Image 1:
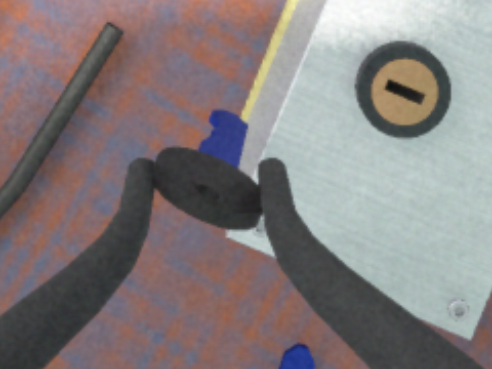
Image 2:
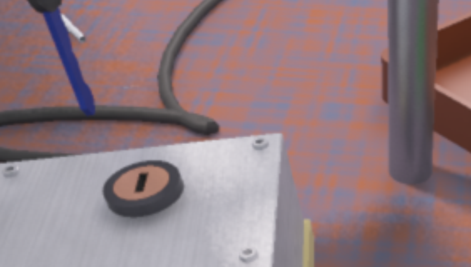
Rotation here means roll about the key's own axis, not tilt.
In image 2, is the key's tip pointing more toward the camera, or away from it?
Away
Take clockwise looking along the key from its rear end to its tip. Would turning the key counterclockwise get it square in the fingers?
Yes
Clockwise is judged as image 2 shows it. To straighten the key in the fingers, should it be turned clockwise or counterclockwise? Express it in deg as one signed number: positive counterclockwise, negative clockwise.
22
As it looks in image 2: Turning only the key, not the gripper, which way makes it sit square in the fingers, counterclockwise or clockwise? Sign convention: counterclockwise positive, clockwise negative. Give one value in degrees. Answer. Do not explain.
22
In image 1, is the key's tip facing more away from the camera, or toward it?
Away
